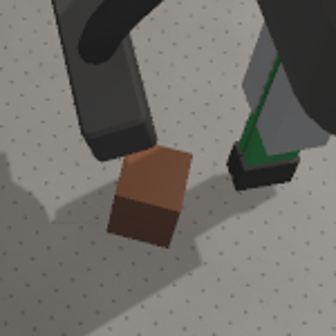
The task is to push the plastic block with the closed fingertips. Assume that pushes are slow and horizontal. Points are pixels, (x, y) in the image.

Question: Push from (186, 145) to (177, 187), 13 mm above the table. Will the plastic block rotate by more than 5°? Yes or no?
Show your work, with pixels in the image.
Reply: In the image, it goes mostly down.
The center of mass is at (148, 193). Projected to the push's height, it's at (147, 198).
The push's line passes right of the center of mass.
Pushing down, right of the center of mass, turns it clockwise.
Answer: Yes
